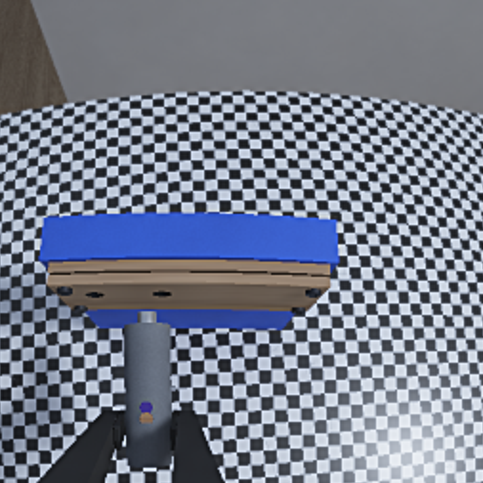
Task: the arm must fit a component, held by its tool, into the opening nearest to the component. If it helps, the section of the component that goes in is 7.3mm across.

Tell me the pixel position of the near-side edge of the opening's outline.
(162, 291)
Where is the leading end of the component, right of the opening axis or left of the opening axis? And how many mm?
Left, 5.7 mm
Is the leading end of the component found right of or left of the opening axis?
Left
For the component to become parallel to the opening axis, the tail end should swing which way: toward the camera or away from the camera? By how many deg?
Toward, 4°
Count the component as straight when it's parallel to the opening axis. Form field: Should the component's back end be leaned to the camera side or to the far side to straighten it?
The back end should be leaned 4° to the camera side.
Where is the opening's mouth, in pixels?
(162, 294)
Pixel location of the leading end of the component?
(146, 312)
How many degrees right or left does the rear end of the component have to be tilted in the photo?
2° left.
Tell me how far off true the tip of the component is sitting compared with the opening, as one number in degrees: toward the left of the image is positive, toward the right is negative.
2°
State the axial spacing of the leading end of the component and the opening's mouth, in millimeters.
9.2 mm
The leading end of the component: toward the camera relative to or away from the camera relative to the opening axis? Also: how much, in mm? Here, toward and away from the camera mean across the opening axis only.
Can't tell exactly from this view: probably between 15.0 mm toward and 3.0 mm toward. I'd look again from closer, or from another side.
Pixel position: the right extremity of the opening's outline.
(171, 294)
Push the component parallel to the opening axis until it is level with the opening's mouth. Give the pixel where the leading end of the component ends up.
(147, 289)
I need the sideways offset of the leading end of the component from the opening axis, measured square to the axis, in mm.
8.5 mm
